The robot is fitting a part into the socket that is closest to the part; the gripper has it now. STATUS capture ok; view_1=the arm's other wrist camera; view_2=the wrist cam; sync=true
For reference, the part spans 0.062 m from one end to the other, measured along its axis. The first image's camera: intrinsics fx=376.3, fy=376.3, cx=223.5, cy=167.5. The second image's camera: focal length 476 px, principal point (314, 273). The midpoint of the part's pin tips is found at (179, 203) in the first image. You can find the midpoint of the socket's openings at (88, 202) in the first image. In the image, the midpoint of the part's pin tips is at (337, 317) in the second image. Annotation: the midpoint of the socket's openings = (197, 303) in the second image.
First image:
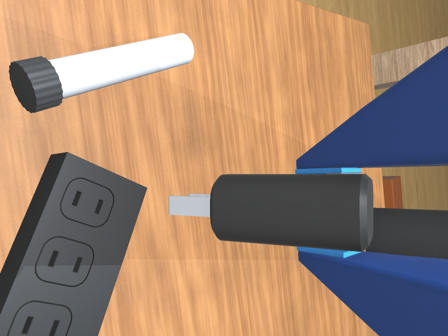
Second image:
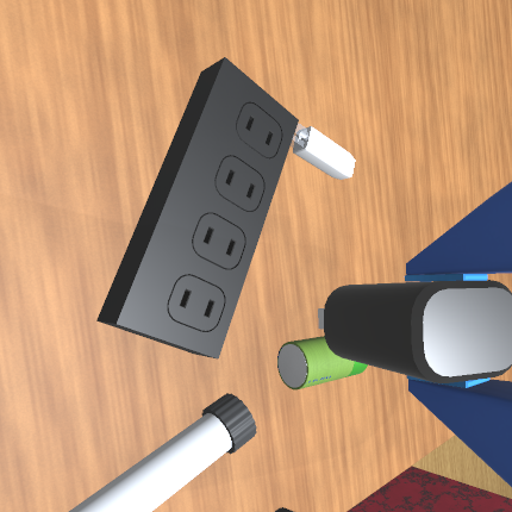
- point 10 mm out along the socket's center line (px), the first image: (97, 203)
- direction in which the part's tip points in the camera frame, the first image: [-0.91, 0.01, 0.42]
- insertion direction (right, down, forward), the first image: [-0.71, 0.03, 0.71]
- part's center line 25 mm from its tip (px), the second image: (378, 321)
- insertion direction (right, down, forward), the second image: [-0.69, 0.02, 0.72]
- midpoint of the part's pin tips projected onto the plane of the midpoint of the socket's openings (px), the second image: (207, 308)
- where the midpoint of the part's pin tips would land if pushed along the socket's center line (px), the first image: (79, 198)
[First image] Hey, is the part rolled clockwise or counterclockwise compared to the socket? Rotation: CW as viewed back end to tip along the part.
counterclockwise
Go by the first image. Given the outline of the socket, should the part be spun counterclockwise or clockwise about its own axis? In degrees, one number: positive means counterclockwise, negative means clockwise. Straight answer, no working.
-23
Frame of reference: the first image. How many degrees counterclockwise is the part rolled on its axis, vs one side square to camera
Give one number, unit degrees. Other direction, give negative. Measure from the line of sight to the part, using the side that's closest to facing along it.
5
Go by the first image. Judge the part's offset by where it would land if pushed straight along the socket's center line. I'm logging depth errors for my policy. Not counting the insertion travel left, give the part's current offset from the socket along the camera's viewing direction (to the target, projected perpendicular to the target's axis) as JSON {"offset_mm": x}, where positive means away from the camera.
{"offset_mm": -5.0}
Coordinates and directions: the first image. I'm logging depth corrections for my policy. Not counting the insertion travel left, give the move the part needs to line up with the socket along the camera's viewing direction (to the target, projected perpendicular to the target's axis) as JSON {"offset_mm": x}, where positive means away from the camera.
{"offset_mm": 5.0}
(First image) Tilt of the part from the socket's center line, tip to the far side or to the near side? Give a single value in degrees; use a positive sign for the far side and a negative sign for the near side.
-20
